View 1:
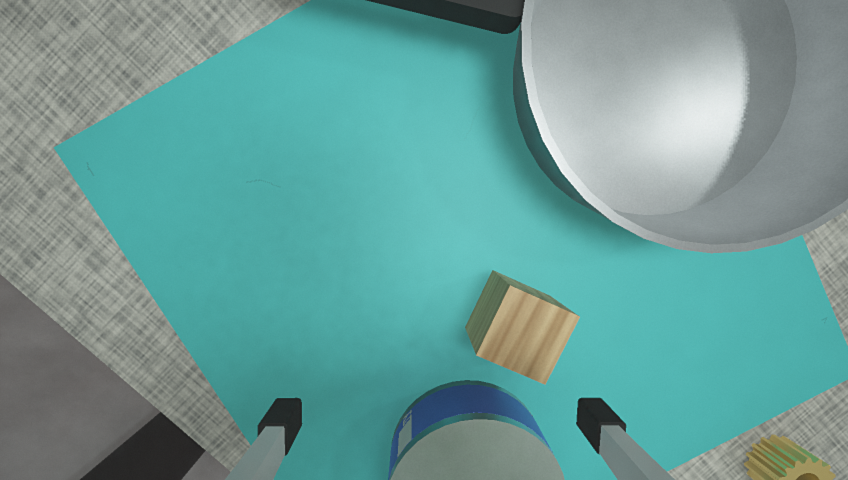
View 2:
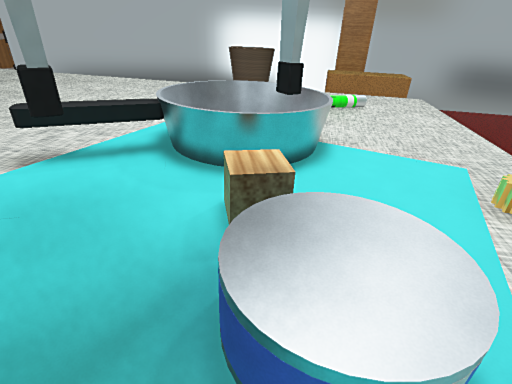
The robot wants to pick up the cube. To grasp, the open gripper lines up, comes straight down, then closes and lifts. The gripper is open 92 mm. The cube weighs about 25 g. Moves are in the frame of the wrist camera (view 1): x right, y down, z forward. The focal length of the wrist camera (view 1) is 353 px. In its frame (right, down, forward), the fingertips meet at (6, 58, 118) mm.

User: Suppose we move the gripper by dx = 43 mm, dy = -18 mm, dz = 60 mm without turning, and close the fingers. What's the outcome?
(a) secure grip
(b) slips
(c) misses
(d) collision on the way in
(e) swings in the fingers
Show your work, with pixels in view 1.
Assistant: Open fingertips: (429, 318) and (609, 319)
Their height above the table: 12 mm
Way in: clear.
The fingers overlap it by 22 mm from their tips.
Width at the pads: 40 mm
Once gripped, the pads press on it about 20° from head-on.
Weight: about 25 g
Center of mass: (516, 322), 0 mm horizontally from the middle of where it's gripped
The pads can hold that.
Answer: a

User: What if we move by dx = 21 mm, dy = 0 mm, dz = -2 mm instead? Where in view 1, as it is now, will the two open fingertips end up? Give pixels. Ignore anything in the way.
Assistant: (363, 414) and (640, 414)

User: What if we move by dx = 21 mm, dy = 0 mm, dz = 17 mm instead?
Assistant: (372, 389) and (610, 389)

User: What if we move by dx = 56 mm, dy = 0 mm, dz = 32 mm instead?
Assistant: (462, 374) and (674, 375)
